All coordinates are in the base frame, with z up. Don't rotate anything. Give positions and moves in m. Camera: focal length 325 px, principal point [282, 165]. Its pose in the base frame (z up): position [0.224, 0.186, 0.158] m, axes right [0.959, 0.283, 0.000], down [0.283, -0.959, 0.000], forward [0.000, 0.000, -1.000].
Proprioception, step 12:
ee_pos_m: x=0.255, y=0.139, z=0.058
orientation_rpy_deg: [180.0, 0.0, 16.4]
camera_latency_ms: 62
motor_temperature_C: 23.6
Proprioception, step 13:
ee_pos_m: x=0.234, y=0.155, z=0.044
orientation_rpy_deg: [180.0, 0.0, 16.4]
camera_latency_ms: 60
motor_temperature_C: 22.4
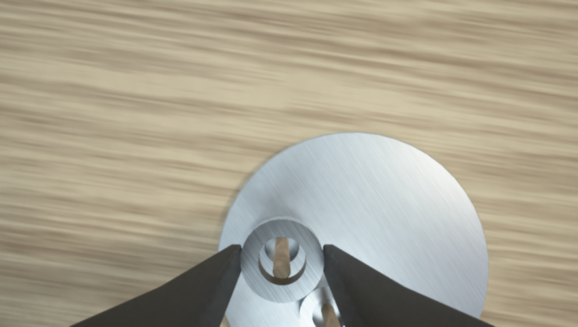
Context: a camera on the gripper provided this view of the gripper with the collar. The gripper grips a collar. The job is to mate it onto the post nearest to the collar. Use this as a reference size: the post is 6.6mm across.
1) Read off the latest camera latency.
60 ms

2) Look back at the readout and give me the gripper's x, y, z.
x=0.234, y=0.155, z=0.044

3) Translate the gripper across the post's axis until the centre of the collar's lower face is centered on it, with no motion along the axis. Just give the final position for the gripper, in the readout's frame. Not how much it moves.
x=0.235, y=0.149, z=0.044

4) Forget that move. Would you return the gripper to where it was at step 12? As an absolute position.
x=0.255, y=0.139, z=0.058
